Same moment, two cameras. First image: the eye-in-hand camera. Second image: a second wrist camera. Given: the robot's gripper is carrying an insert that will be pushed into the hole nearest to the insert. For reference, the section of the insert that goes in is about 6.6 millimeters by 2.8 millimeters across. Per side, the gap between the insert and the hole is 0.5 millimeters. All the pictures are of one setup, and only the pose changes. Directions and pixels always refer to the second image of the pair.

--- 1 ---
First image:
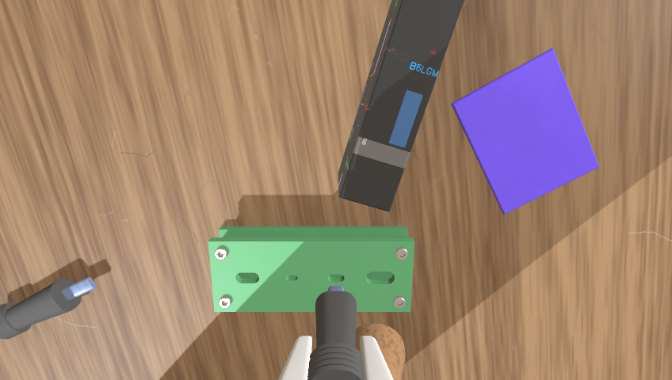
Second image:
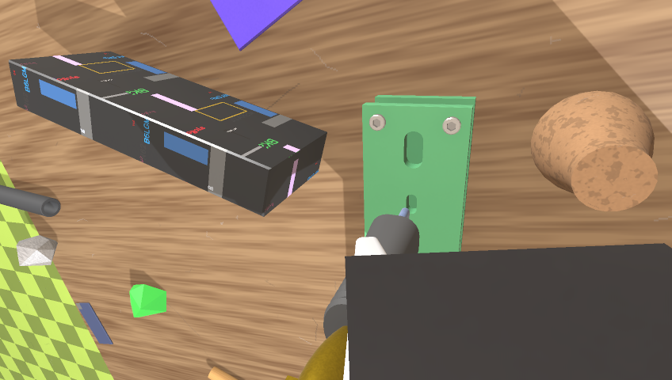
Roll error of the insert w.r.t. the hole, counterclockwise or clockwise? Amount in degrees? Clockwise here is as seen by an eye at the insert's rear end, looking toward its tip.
0°

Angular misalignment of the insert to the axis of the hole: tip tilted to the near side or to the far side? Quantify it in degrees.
0°

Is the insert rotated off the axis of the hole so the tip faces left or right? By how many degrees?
0°

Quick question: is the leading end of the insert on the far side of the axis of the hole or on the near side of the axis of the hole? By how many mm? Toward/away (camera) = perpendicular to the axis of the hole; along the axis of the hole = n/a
0.0 mm
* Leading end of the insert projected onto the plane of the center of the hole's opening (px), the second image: (411, 204)

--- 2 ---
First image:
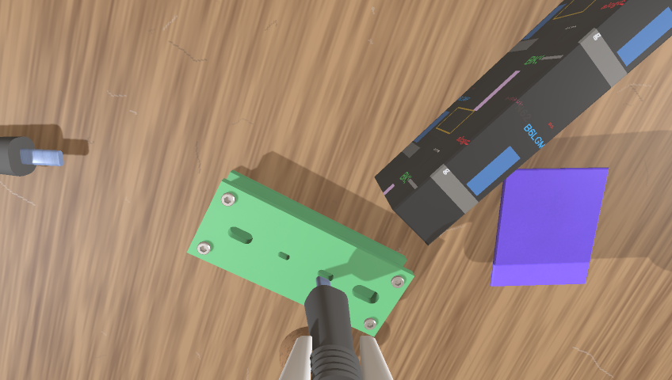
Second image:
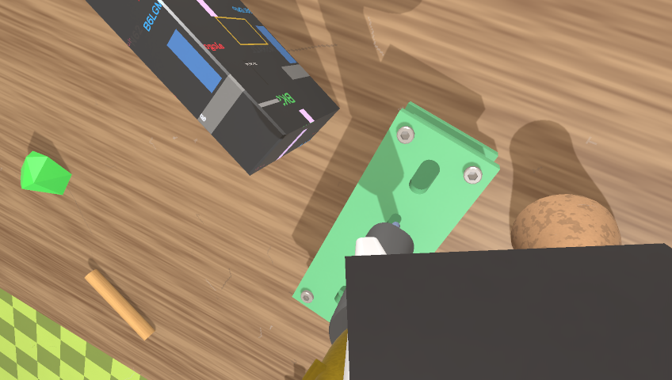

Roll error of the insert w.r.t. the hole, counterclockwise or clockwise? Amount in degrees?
1° clockwise

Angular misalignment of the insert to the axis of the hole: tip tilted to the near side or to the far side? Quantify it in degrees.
6° to the far side

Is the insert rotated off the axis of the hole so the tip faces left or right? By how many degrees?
2° left

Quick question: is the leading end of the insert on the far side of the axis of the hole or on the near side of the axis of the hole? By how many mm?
0.9 mm to the far side
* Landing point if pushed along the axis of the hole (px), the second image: (394, 225)

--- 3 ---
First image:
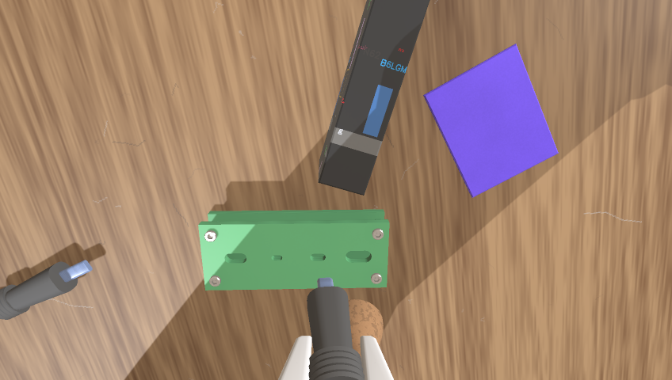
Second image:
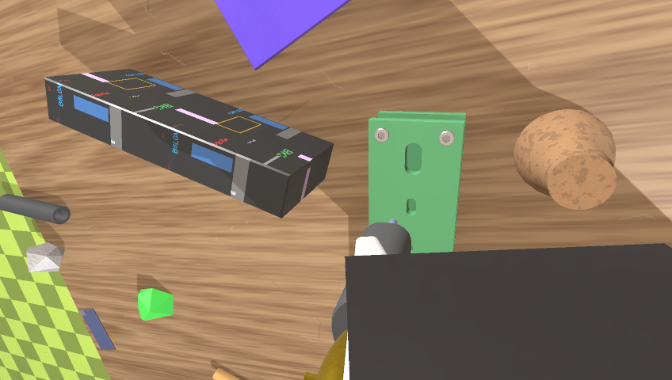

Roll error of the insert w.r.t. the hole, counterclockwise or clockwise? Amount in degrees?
0°

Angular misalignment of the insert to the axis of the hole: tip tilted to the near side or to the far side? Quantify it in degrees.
5° to the far side

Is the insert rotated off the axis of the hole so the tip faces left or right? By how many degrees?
3° left

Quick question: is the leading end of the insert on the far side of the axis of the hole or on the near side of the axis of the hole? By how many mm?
2.5 mm to the near side
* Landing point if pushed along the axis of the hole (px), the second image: (406, 198)
